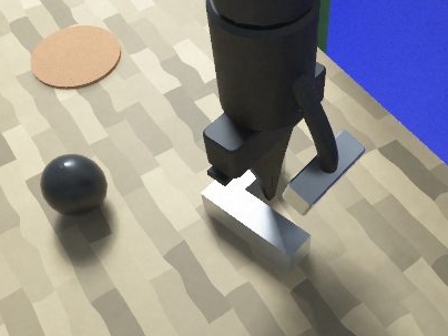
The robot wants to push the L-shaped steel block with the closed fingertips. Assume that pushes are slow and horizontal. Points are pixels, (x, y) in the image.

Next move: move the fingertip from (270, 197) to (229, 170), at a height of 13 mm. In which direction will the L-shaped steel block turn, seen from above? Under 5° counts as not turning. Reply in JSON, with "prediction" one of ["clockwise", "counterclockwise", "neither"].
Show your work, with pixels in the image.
In the image, it goes mostly left.
The center of mass is at (255, 203).
The push's line passes above the center of mass.
Pushing left, above the center of mass, turns it counterclockwise.
Answer: {"prediction": "counterclockwise"}
